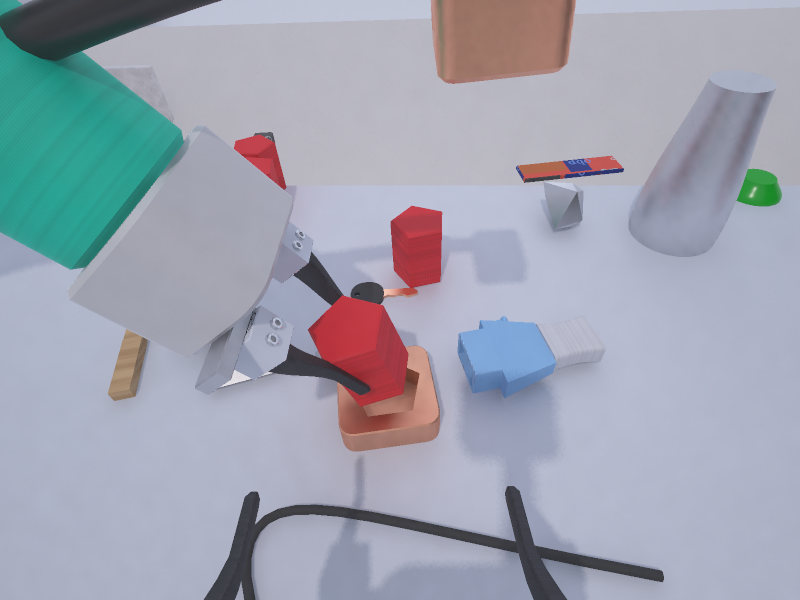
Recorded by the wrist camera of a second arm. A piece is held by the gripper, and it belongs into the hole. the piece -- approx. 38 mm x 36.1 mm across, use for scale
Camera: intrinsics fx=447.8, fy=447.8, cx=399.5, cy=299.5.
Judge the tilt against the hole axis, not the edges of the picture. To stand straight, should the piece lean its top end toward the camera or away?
away

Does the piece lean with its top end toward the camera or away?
toward

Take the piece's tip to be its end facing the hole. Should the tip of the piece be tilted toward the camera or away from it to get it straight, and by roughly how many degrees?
Toward the camera, 5°

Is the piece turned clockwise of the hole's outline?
No.

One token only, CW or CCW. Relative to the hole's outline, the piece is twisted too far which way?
CCW

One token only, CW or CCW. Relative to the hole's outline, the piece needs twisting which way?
CW

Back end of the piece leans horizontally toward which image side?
Left

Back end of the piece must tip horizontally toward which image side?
Right

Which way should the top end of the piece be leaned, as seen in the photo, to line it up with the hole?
Right

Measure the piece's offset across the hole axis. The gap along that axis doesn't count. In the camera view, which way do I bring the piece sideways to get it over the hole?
To the right
